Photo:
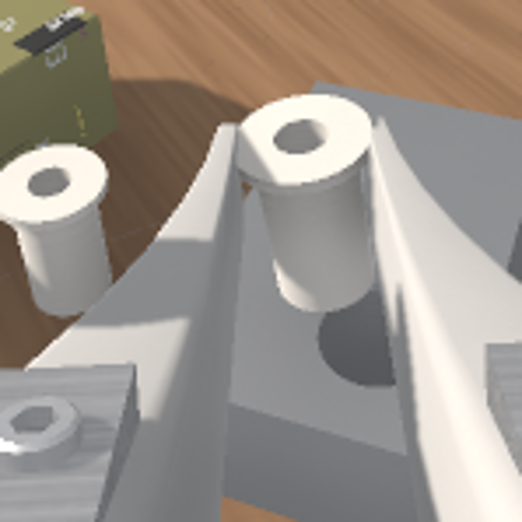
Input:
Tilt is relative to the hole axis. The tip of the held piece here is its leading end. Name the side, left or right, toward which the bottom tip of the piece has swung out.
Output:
right

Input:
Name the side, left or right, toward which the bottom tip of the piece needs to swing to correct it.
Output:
left

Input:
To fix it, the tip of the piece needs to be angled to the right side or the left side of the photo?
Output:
It needs to be angled to the left side.

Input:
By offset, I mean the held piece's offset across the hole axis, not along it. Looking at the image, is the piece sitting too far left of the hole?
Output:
Yes

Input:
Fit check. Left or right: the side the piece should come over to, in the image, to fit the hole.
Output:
Right

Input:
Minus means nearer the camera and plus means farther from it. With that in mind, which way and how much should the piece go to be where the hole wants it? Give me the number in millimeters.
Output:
-5.2 mm

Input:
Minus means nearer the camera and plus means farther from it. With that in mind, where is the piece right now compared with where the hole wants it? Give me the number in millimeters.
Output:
+5.2 mm

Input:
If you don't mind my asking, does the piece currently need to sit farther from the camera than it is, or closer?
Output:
closer

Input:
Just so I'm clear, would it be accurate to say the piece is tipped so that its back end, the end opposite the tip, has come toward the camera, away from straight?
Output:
No

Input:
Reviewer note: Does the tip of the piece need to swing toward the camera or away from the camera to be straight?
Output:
The tip needs to swing 2.5° away from the camera.
